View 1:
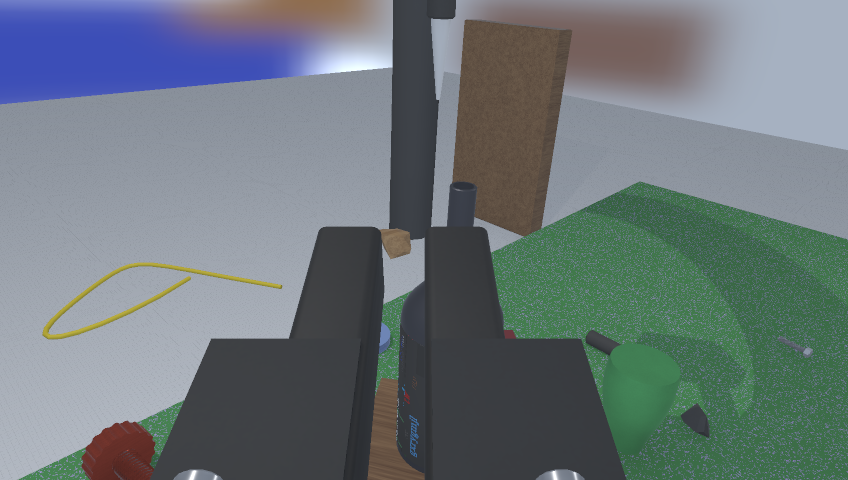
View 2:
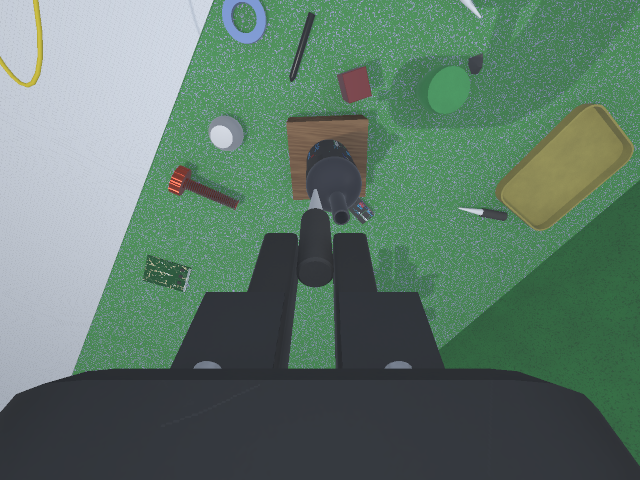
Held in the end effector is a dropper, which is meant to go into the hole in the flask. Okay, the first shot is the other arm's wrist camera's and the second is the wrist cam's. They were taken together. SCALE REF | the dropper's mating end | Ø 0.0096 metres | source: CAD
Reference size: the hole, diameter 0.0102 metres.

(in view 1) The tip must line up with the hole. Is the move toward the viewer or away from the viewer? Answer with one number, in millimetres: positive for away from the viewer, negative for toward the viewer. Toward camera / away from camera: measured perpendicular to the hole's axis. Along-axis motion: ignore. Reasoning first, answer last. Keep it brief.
View 1: tip at [438, 99], hole at [463, 185]
View 2: tip at [315, 190], hole at [341, 217]
Let g be the gap along the axis, d the offset away from view 1's camera, and s the offset to the right in view 1
s ≈ -15.3 mm
In view 1 it looks 41.8 mm out along the axis: 0.94 g + 0.34 d + 0.01 s = 41.8
In view 2 it looks -19.0 mm out along the axis: 0.44 g - 0.89 d + 0.1 s = -19.0
Solving: g = 31.8 mm, d = 35.4 mm
So: -35.4
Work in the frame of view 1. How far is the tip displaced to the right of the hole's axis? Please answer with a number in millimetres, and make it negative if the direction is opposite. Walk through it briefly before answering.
Tip at [438, 99], hole at [463, 185]
Gap along the axis ≈ 32.0 mm
Pushed straight in, it lands at [434, 161]
Its miss has a component of 30.9 px to the left
Scale that way ≈ 2.02 px/mm
Offset = 30.9 / 2.02 = 15.3 mm
So: -15.3
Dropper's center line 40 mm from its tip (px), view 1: [441, 12]
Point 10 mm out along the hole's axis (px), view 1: [465, 165]
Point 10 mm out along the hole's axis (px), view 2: [342, 223]
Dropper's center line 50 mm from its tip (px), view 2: [315, 233]
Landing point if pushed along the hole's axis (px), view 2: [314, 174]
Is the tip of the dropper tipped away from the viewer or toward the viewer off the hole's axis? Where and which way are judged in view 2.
Toward
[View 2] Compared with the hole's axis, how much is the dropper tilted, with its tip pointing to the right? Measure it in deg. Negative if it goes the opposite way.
1
